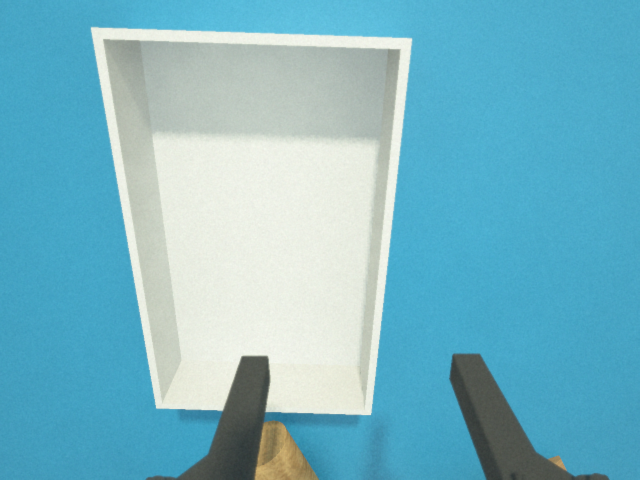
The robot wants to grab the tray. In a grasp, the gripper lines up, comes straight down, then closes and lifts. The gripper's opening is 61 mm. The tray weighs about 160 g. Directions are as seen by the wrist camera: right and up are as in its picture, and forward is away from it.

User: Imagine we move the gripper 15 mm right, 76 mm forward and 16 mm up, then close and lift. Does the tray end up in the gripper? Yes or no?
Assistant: No

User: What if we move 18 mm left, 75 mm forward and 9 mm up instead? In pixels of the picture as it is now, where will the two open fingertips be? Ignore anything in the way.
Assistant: (250, 307) and (370, 305)

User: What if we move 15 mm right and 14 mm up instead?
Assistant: (314, 326) and (495, 324)

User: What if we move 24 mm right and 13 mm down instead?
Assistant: (339, 407) and (520, 405)

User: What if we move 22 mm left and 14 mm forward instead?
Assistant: (215, 357) and (380, 355)

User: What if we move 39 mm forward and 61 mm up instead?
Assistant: (280, 198) and (422, 196)

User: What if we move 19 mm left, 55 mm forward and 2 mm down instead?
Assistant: (243, 339) and (374, 337)

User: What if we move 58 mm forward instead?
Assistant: (284, 332) and (413, 330)
